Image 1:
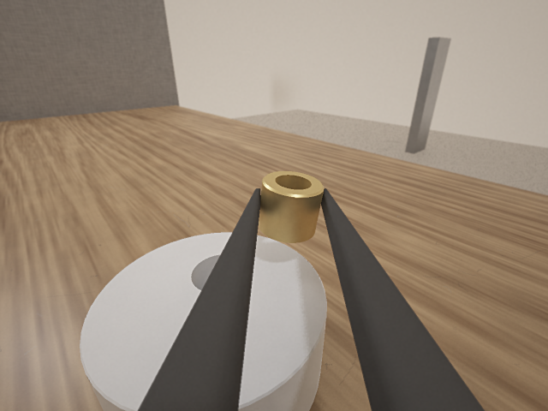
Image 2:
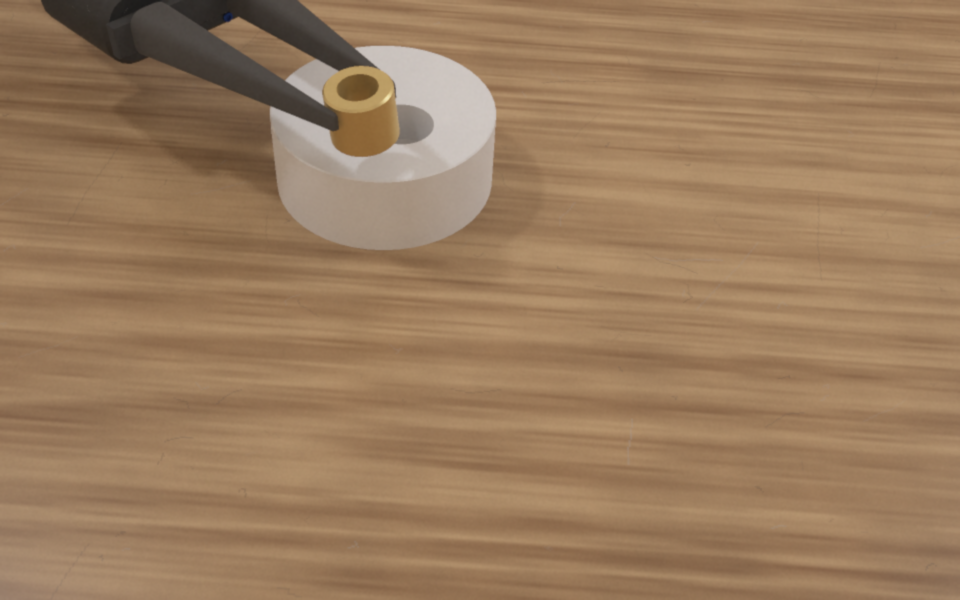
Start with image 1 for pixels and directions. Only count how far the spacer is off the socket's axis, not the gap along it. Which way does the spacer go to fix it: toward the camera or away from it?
Toward the camera, 9.4 mm.

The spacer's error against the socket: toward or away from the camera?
Away

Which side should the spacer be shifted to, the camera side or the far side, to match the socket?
The camera side, 9.4 mm.

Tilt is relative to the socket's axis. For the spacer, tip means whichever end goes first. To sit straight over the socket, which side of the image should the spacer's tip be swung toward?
Right

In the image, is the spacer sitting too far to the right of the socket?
Yes
